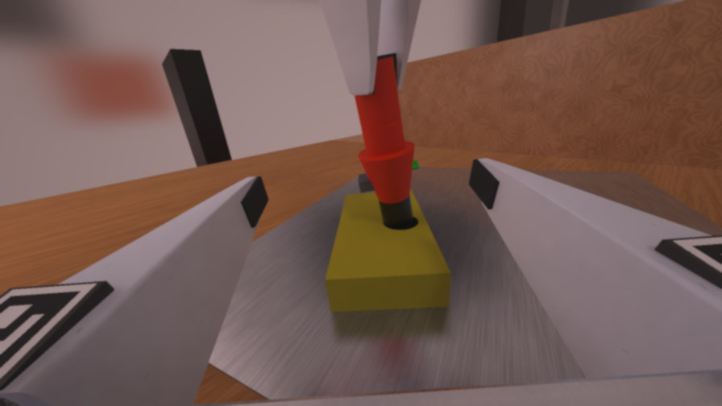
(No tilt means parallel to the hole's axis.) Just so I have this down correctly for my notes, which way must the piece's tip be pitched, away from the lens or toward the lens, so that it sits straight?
Toward
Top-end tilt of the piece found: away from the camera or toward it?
The top end is tilted 7.5° toward the camera.
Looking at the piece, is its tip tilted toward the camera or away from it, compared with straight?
away
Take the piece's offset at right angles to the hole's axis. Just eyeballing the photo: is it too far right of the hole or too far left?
It's too far left.
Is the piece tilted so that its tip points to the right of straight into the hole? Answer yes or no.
yes
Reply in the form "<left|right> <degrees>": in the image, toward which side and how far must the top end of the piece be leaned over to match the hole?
right 6.3
